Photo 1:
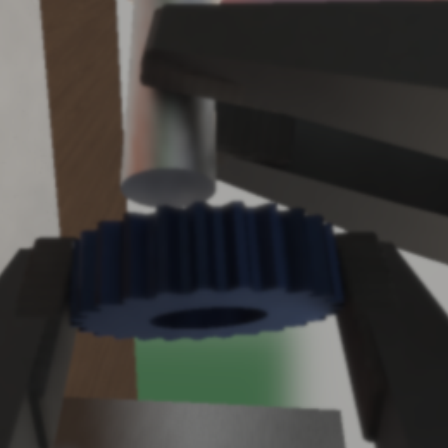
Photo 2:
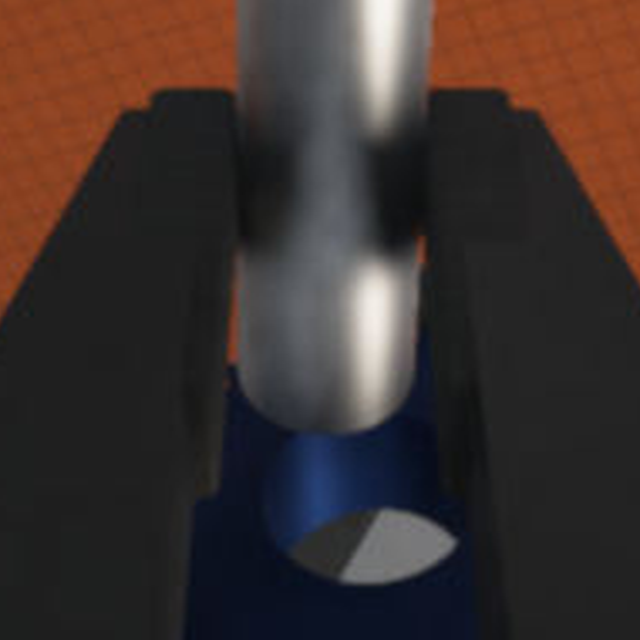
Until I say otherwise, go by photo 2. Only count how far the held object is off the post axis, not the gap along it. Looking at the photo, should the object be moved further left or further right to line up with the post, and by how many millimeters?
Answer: Further left, 3.6 mm
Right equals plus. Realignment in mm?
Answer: -3.6 mm
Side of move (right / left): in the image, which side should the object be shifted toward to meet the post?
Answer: Left
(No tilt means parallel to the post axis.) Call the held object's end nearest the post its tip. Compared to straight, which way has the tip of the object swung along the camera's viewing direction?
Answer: Away from the camera
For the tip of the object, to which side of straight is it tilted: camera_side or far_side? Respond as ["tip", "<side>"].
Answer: ["tip", "far_side"]
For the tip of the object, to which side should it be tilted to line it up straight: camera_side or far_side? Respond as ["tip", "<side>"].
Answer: ["tip", "camera_side"]
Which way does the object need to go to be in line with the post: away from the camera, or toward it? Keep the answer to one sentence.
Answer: It needs to go away from the camera.
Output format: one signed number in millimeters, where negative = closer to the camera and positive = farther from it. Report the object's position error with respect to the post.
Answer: -5.4
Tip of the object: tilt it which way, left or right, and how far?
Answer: 5° to the right
